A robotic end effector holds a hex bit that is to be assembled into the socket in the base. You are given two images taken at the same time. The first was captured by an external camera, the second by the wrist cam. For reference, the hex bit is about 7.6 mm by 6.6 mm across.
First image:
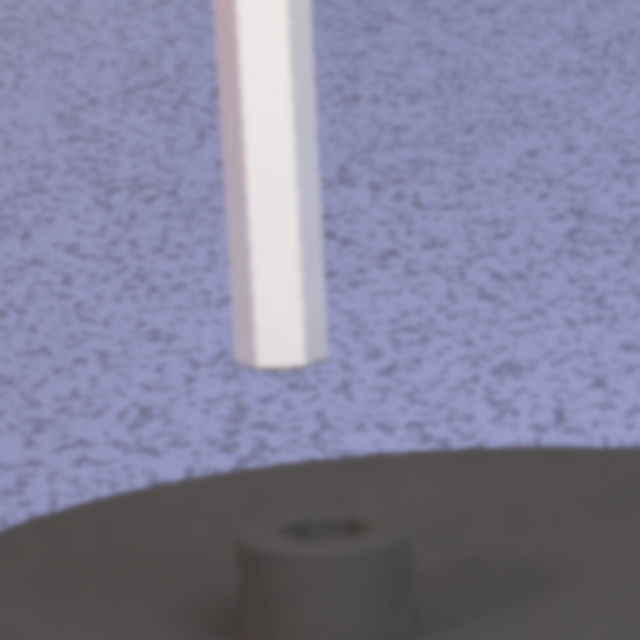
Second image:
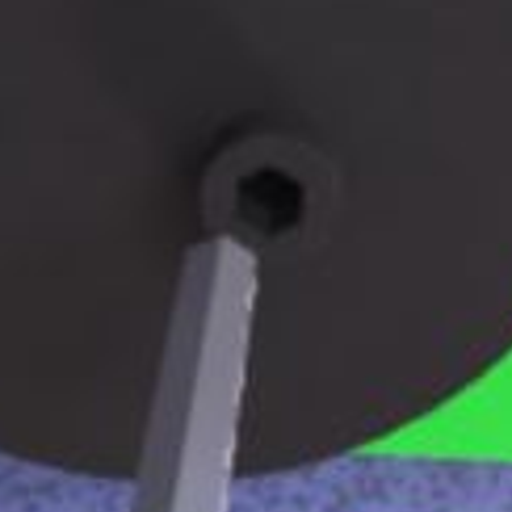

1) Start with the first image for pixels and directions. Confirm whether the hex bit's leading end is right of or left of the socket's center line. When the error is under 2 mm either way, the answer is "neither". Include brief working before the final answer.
Tip at [281, 364], socket at [324, 526]
Gap along the axis ≈ 12.9 mm
Pushed straight in, it lands at [290, 516]
Its miss has a component of 33.8 px left
Scale that way ≈ 12.2 px/mm
Offset = 33.8 / 12.2 = 2.8 mm
Final answer: left

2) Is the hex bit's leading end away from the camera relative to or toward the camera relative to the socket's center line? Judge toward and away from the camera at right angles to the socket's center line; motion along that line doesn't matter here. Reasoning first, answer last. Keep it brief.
The first image: tip at [281, 364], socket at [324, 526]
The second image: tip at [220, 269], socket at [267, 202]
Let g be the gap along the axis, d the offset away from the first image's camera, and s the offset to the right in the first image
s ≈ -2.8 mm
In the first image it looks 13.4 mm out along the axis: 0.97 g + 0.25 d = 13.4
In the second image it looks -3.7 mm across the axis (right is positive): -1.0 d - 0.05 s = -3.7
Solving: g = 12.8 mm, d = 3.8 mm
Final answer: away

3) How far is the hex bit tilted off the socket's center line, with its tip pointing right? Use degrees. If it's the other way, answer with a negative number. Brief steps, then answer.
Tip at [281, 364]
20 mm back along its center line: [268, 116]
If it were straight, that would be at [268, 116]
The difference has a component of 0.0 px right
At about 12.64 px/mm, that's 0.0 / 12.64 = 0.0 mm
Its tail end leans asin(0.0 / 20) = 0° that way
Final answer: 0
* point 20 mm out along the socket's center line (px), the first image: [312, 283]
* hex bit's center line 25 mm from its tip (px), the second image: [202, 374]
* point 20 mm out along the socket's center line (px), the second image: [258, 272]
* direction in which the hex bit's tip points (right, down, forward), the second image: [0.09, -0.36, 0.93]
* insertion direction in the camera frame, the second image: [0.09, -0.36, 0.93]
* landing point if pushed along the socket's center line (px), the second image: [228, 224]
